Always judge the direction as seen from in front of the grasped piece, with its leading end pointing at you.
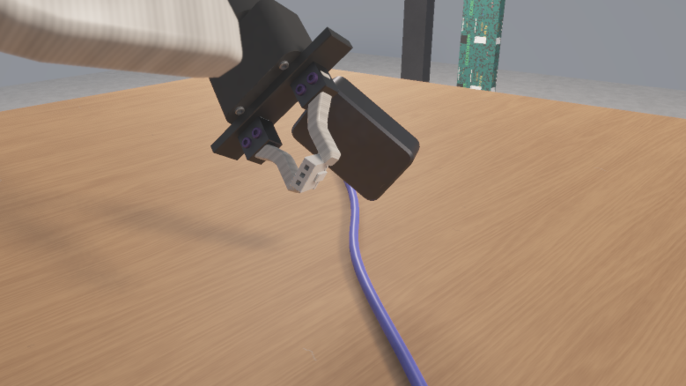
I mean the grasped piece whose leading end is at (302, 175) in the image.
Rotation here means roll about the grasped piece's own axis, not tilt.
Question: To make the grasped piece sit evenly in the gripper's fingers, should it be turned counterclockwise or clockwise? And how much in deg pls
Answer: Clockwise, 18 degrees
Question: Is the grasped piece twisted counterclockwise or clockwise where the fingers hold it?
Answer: Counterclockwise
